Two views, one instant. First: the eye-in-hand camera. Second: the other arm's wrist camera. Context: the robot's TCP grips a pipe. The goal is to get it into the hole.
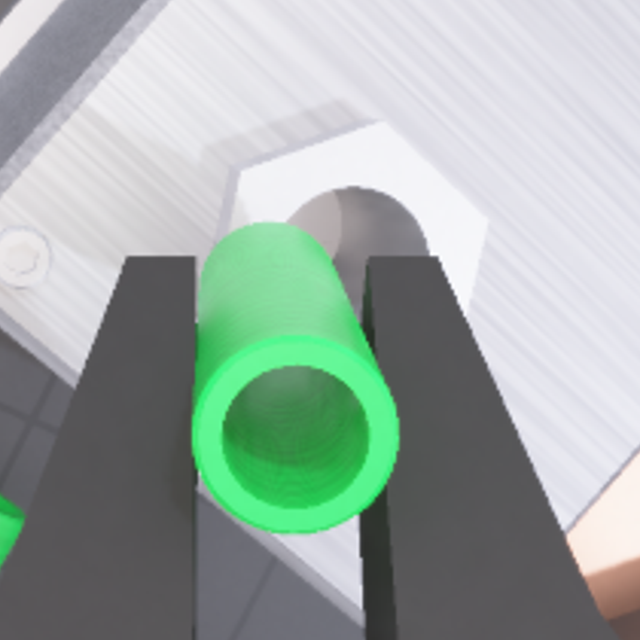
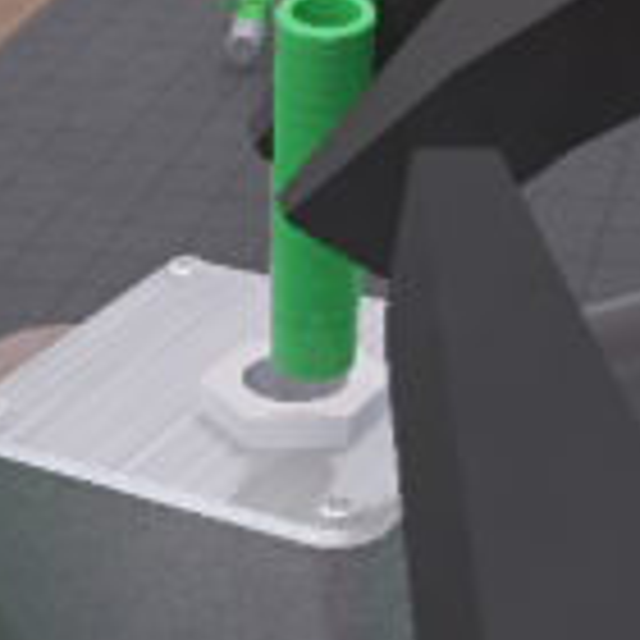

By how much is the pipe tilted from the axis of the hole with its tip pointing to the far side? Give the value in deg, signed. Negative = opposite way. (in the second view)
11
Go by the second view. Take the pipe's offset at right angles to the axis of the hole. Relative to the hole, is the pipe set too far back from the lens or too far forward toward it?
Too far forward toward the lens, 8 mm.
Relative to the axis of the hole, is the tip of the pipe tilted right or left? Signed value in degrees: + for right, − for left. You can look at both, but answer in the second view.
-2
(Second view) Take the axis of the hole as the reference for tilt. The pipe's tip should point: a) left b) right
b
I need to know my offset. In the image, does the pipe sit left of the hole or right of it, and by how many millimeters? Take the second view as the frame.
Right of it, 2 mm
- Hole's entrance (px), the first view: [350, 270]
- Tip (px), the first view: [268, 290]
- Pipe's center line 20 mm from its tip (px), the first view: [277, 339]
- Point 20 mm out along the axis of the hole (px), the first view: [428, 313]
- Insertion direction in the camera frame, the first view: [-0.20, -0.20, 0.96]
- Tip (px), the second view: [313, 354]
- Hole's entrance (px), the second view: [296, 376]
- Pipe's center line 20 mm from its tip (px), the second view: [318, 215]
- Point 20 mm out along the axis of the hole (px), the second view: [293, 229]
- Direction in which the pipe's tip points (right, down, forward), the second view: [0.03, 0.81, 0.59]
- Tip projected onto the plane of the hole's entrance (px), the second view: [313, 408]
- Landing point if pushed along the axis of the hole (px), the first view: [247, 275]
